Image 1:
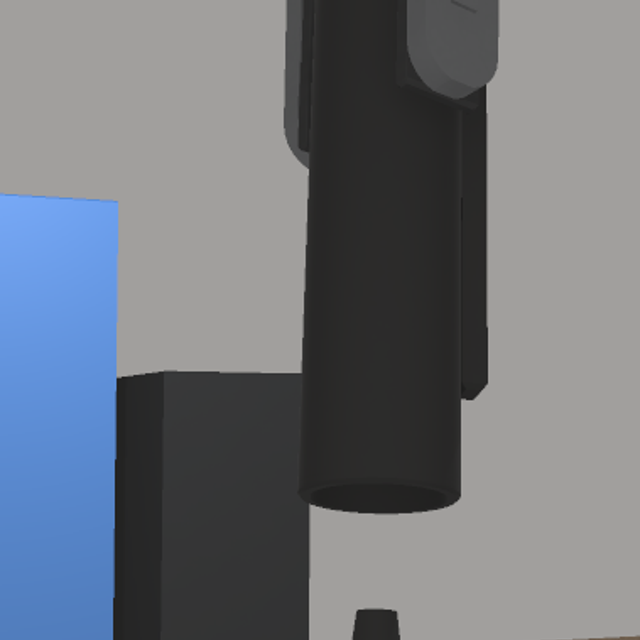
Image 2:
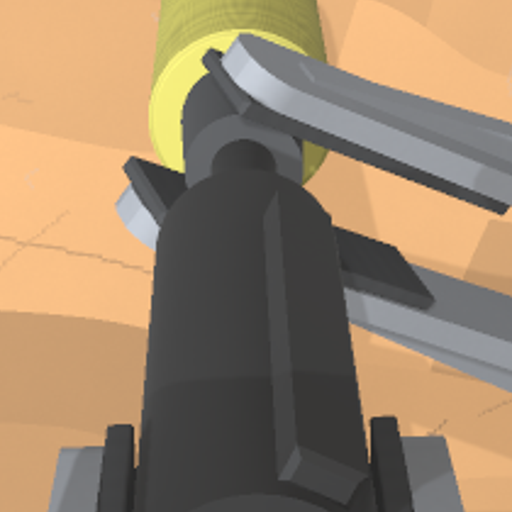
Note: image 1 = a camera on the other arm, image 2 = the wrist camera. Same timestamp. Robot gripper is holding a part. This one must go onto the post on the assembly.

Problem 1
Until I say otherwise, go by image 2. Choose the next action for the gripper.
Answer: It's lined up and straight, so guide it straight on.
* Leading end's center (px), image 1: [378, 498]
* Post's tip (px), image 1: [376, 611]
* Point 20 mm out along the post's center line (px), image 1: [380, 399]
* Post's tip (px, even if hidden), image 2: [245, 207]
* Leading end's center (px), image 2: [246, 253]
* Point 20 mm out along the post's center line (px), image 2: [248, 300]
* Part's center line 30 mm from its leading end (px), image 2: [251, 422]
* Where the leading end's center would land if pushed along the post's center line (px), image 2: [245, 207]
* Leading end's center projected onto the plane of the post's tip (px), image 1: [376, 611]
